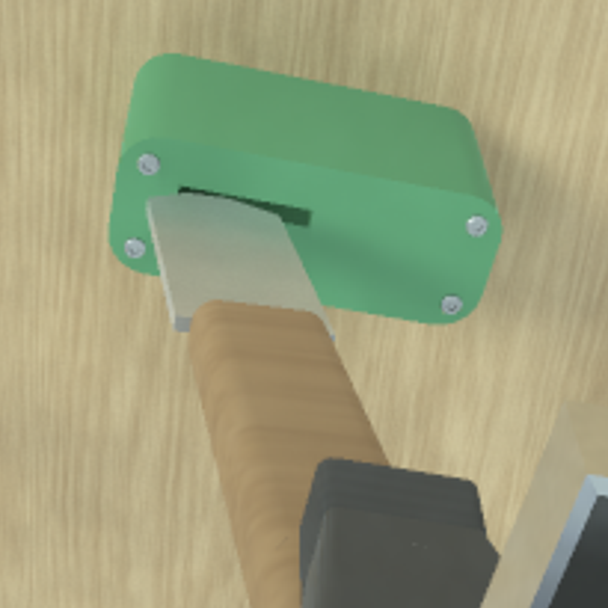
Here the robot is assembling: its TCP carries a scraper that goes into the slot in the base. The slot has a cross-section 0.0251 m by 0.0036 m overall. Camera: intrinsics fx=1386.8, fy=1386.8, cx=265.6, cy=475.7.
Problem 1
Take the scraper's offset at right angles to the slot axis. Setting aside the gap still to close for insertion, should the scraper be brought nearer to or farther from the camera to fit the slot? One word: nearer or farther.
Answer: farther

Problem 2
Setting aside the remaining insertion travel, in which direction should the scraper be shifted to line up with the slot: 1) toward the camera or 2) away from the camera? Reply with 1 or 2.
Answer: 2

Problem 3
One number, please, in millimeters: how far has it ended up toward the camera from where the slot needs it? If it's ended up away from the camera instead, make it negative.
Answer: +2 mm

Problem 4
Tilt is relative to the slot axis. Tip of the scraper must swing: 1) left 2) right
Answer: 2

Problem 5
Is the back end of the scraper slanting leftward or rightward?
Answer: It slants rightward.

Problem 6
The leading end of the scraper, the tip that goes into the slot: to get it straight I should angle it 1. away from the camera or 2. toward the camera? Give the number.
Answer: 2

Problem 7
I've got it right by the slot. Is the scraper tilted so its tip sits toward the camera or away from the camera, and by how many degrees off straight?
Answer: Tip away from the camera, 8°

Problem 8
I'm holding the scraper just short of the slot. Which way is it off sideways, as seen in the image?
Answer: Left.

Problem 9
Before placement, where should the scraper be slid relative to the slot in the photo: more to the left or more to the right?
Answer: It should be slid more to the right.
